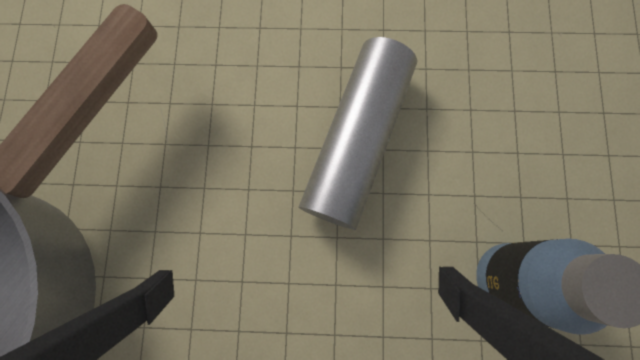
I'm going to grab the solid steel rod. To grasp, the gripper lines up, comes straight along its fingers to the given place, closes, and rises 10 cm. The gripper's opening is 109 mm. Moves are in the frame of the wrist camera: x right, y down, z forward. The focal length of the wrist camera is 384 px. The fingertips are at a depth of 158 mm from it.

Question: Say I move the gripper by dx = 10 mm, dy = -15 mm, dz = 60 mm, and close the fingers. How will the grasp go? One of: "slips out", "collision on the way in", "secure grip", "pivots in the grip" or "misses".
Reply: slips out

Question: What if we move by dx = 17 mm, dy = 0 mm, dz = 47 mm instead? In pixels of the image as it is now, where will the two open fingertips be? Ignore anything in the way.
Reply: [239, 259] and [444, 257]

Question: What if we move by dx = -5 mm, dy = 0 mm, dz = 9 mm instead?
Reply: [170, 276] and [421, 273]
